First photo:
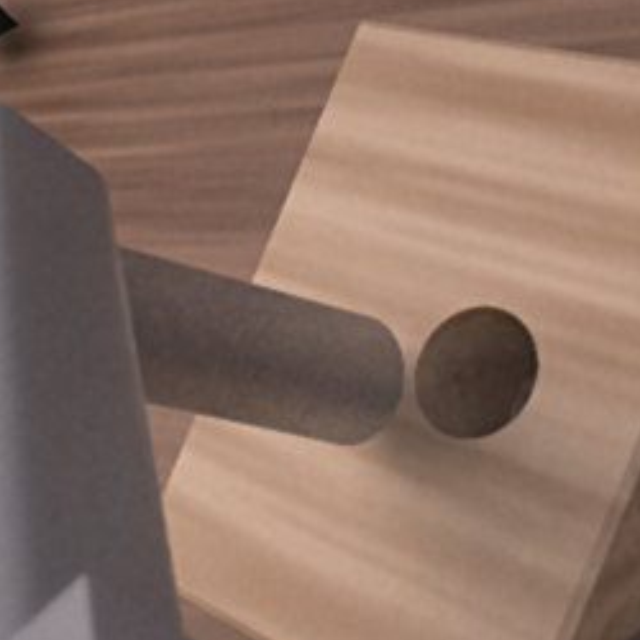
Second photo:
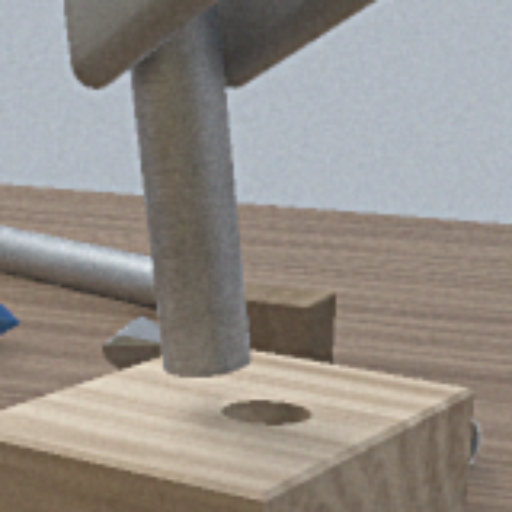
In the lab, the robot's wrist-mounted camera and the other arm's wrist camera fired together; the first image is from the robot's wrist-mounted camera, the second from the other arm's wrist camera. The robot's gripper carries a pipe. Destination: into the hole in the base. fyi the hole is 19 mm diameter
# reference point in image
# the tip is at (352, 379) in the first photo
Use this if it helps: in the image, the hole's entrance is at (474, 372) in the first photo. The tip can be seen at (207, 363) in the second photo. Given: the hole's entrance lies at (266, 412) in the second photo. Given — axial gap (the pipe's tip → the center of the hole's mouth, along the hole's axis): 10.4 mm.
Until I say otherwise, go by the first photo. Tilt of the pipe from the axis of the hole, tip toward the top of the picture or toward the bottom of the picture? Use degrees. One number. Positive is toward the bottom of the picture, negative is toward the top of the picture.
-8

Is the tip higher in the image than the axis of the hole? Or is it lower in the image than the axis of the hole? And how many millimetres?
8.4 mm lower

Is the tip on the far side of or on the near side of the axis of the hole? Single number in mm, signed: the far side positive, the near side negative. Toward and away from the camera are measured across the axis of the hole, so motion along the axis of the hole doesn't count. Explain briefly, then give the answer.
The first photo: tip at (352, 379), hole at (474, 372)
The second photo: tip at (207, 363), hole at (266, 412)
Let g be the gap along the axis, d the offset away from the first photo's camera, and s the offset downward in the first photo
s ≈ 8.4 mm
In the first photo it looks 13.7 mm out along the axis: 0.58 g + 0.82 d - 0.02 s = 13.7
In the second photo it looks 9.6 mm out along the axis: 0.96 g + 0.15 d - 0.22 s = 9.6
Solving: g = 10.4 mm, d = 9.5 mm
So: 9.5

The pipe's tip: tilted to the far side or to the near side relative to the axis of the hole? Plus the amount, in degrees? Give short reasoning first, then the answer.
If it were straight, the pipe would be seen about 39° from end-on
It's seen about 43° from end-on
Its back end leans 43 - 39 = 4° to the far side, so its tip points to the near side
So: 4 degrees to the near side

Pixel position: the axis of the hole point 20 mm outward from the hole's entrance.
(391, 329)

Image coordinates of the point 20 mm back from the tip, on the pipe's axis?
(248, 354)

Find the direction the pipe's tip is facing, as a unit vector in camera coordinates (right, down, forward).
[0.81, 0.22, 0.54]

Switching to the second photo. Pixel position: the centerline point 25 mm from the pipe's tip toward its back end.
(195, 246)

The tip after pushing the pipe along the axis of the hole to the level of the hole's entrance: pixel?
(205, 411)

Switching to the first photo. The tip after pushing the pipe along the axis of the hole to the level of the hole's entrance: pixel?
(394, 399)

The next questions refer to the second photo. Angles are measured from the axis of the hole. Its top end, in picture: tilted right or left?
left
